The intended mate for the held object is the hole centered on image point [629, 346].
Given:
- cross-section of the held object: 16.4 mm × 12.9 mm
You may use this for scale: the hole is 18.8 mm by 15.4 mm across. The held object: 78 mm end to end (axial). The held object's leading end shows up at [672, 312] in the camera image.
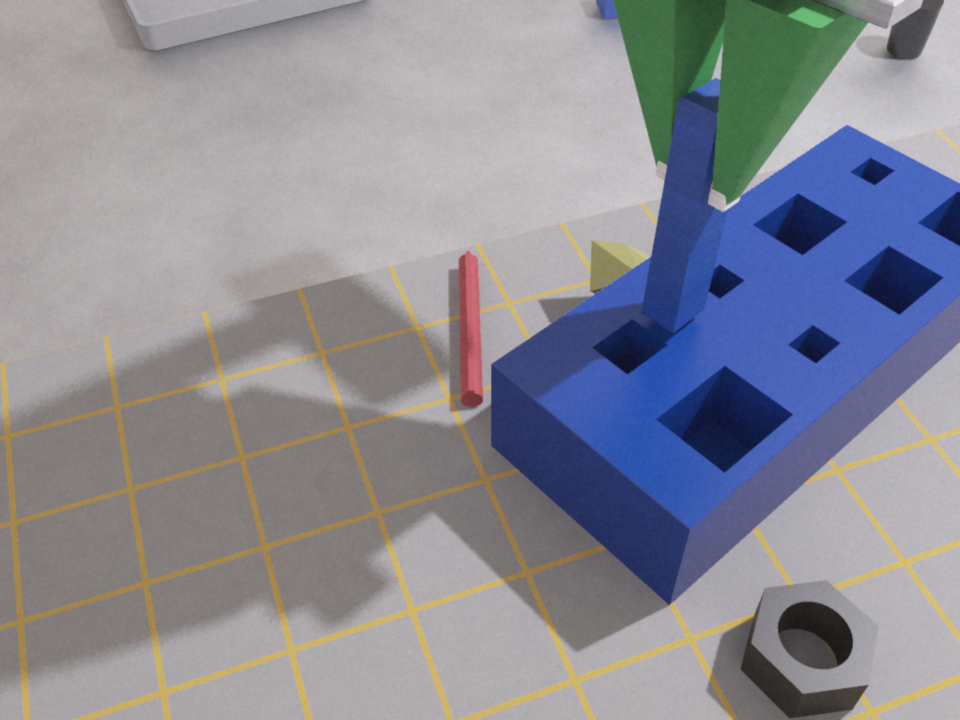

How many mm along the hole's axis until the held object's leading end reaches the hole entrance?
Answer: 3.4 mm

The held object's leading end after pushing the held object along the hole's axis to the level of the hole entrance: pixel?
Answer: [671, 319]

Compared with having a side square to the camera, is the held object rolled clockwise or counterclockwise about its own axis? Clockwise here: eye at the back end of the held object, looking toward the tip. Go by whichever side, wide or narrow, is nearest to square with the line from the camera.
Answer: clockwise

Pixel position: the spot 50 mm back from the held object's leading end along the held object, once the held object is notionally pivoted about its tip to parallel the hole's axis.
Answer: [696, 189]

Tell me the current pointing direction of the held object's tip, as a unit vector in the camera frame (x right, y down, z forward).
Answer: [-0.02, 0.71, 0.70]

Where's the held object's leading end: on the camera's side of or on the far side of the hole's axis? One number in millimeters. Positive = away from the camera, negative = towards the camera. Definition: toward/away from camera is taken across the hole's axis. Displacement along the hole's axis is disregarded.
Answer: 14.5

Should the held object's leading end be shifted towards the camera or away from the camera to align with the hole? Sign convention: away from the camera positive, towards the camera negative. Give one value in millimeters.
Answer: -14.5

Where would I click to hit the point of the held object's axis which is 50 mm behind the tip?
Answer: [699, 183]

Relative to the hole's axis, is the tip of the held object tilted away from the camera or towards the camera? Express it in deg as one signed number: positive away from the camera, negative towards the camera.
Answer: -4

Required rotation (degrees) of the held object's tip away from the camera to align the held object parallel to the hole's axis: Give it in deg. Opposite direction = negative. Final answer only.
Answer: 4

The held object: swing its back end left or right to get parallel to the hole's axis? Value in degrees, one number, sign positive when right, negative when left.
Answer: -1

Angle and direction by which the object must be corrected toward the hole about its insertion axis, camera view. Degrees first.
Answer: 3° clockwise

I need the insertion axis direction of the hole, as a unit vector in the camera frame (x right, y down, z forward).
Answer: [0.01, 0.66, 0.75]
